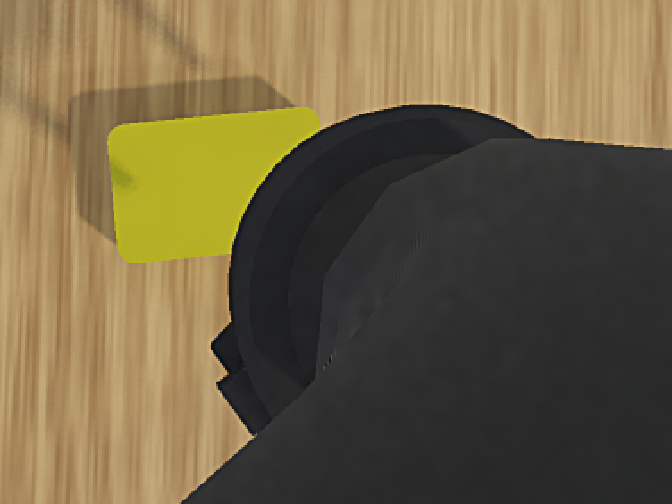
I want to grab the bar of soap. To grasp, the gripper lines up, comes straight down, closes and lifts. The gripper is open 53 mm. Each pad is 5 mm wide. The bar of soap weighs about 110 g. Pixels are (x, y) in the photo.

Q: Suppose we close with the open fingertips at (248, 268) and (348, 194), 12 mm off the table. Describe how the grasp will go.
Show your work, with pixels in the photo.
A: Way in: clear.
The fingers overlap it by 14 mm from their tips.
They meet a corner or a slope.
That's too steep for friction to hold.
Answer: It slips out as the fingers close.
